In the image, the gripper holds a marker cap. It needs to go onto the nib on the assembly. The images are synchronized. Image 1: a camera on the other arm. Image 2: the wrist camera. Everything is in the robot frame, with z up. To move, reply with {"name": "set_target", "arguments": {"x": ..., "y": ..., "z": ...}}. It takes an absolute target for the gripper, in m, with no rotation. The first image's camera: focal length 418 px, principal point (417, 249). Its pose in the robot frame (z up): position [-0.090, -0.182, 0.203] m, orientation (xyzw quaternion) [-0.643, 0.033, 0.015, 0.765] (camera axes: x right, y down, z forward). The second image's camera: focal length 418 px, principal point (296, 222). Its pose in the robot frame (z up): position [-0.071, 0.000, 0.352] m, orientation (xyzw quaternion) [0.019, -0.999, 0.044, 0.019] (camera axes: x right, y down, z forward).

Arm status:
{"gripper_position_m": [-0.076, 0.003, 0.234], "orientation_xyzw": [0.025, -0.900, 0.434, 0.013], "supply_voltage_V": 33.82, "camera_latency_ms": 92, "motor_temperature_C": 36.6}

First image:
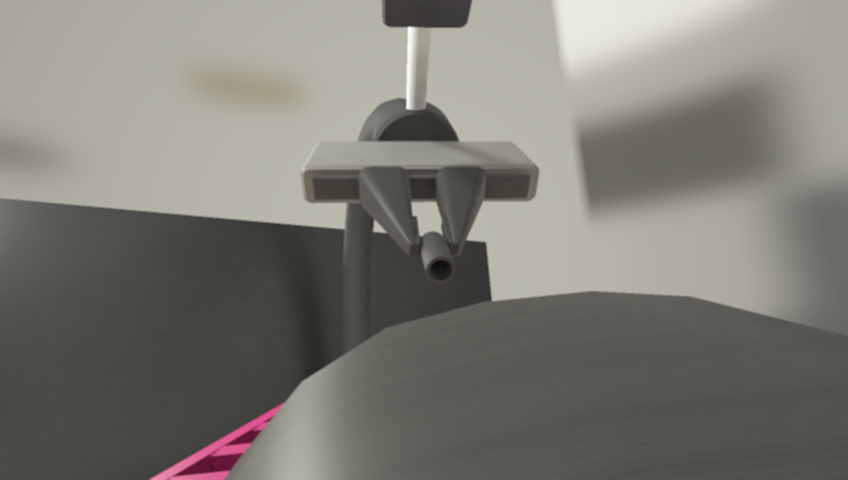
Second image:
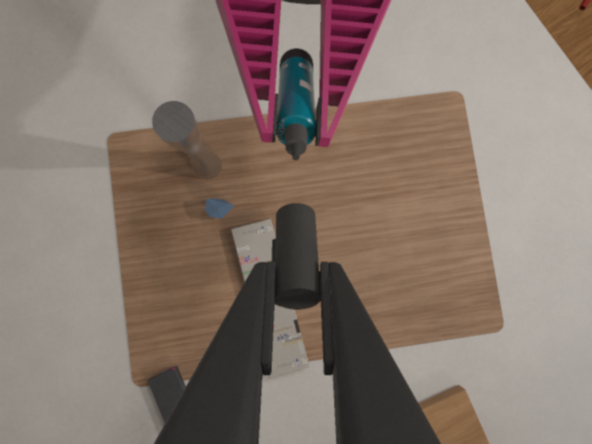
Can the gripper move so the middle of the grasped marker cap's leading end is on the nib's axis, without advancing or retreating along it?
{"name": "set_target", "arguments": {"x": -0.076, "y": 0.004, "z": 0.233}}
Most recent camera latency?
92 ms
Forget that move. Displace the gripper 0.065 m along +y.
{"name": "set_target", "arguments": {"x": -0.076, "y": 0.068, "z": 0.234}}
